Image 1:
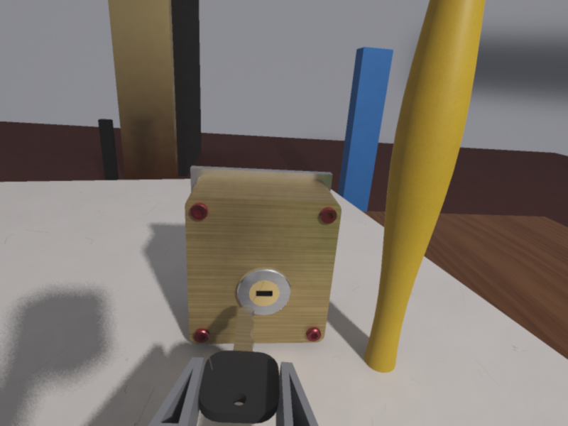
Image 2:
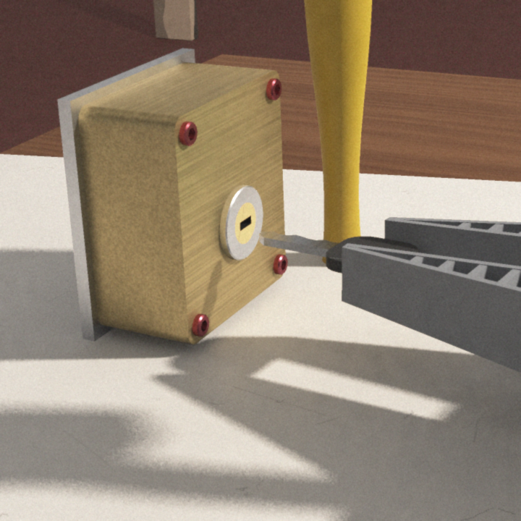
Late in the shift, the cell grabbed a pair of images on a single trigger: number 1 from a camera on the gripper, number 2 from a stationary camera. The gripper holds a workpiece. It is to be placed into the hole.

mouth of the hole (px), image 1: (264,293)
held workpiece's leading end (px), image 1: (247,307)
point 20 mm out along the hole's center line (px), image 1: (266,324)
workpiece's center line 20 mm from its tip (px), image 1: (244,343)
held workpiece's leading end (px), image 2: (261,236)
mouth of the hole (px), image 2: (245,223)
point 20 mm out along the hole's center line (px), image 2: (303,232)
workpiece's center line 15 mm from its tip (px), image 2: (304,244)
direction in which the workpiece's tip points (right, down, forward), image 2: [-0.85, -0.17, 0.50]
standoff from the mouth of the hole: 9.3 mm
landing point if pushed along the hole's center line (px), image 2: (234,232)
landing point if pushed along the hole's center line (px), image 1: (247,294)

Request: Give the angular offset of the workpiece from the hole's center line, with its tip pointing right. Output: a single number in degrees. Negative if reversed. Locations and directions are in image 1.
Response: 3

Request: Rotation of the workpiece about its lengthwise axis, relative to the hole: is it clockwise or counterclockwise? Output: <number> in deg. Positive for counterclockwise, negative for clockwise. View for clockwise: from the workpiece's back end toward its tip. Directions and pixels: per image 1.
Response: -3
